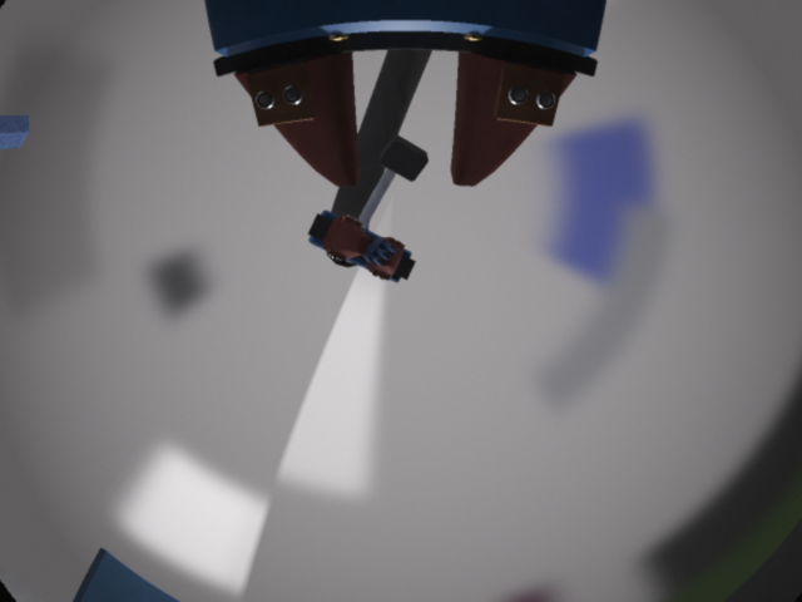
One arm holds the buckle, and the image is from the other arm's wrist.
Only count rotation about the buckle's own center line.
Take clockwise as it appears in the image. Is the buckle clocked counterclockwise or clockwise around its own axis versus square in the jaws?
clockwise
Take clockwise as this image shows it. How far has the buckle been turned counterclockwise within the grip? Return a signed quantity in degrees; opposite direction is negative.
-19.2
